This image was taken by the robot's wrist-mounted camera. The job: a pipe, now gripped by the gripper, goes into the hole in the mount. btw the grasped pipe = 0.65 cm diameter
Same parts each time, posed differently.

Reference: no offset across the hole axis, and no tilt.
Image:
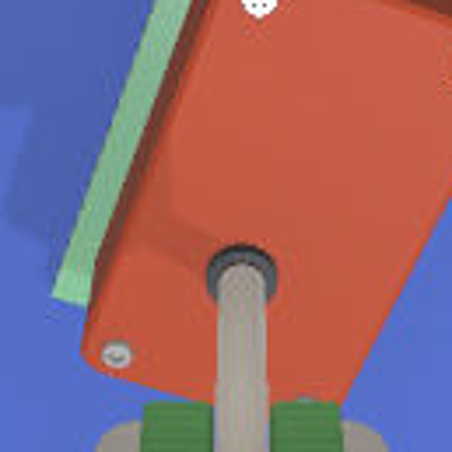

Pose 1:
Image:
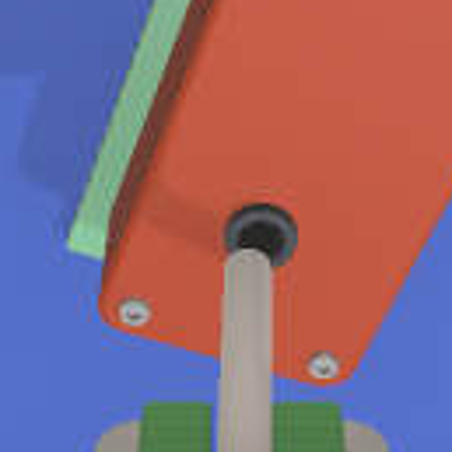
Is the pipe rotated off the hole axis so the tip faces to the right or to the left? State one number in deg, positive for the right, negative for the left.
1

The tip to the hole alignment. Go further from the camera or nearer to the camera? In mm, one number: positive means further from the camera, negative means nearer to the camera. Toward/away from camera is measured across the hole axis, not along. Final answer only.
-3.3
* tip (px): [247, 267]

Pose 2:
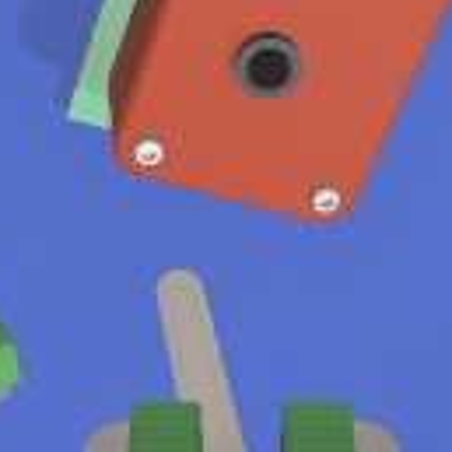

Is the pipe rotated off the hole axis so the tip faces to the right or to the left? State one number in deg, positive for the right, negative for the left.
-4

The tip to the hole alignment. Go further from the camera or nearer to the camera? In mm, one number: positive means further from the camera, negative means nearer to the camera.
-18.0
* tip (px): [178, 289]

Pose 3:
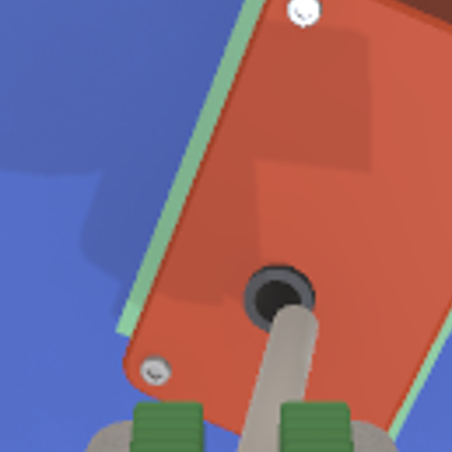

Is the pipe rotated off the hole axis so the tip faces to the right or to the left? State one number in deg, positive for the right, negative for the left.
-3

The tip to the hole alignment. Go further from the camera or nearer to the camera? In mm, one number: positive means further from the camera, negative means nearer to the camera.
-2.3
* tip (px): [295, 325]

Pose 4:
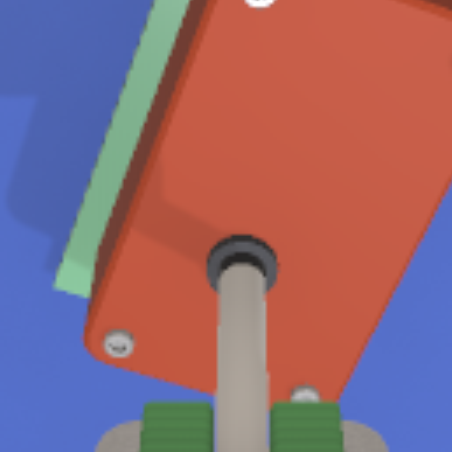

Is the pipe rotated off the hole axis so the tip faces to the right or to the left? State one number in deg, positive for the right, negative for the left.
0

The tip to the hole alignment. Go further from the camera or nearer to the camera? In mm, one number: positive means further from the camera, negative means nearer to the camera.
0.0
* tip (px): [242, 283]

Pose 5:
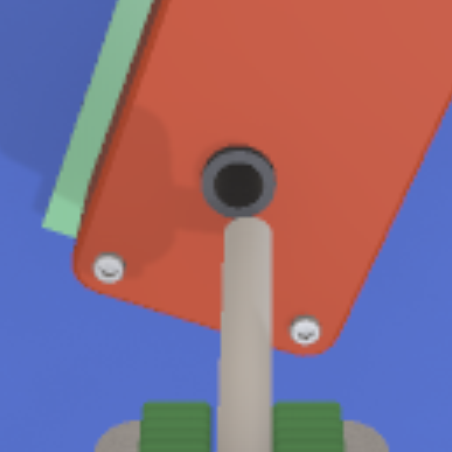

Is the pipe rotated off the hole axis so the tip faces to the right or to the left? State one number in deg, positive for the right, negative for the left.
1

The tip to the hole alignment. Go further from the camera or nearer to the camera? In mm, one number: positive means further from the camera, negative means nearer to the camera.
-6.6
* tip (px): [247, 234]
